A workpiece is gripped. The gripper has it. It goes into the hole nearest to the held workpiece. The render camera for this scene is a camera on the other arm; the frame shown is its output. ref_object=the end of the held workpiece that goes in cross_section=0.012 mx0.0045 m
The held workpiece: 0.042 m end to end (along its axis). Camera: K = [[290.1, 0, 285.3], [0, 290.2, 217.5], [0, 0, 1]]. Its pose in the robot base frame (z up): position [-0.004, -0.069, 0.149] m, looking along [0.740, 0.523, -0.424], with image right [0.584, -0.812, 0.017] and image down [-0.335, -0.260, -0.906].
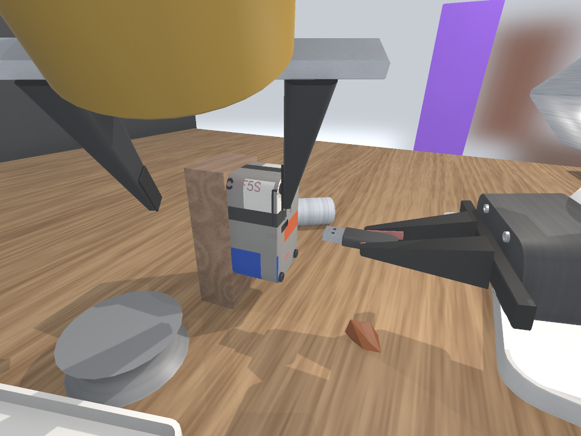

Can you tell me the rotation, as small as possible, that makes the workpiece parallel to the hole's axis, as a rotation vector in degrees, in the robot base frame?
[0, 0, 0]
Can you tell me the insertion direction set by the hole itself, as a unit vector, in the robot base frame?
[-0.28, 0.96, 0.00]
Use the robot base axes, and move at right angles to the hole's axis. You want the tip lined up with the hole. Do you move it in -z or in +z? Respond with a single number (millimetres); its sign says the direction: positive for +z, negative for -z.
0.0
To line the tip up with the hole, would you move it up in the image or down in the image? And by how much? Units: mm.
0.0 mm
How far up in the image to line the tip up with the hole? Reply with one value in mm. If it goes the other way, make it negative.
0.0
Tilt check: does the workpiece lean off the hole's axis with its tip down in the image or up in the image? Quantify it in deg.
0 degrees
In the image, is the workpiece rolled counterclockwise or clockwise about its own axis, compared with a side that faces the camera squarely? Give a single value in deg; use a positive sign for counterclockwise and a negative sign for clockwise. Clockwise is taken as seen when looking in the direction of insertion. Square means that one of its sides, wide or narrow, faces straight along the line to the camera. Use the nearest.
28
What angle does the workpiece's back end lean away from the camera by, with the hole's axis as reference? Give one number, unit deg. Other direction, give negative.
0
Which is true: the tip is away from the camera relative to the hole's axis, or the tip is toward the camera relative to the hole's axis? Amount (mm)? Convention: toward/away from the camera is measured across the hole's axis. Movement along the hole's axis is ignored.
0.0 mm
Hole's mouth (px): (284, 225)
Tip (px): (324, 232)
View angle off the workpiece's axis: 81 degrees
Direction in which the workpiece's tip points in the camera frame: [-0.94, -0.16, 0.29]
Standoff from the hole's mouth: 25.6 mm
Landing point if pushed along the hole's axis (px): (284, 225)
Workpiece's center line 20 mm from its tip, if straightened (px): (357, 238)
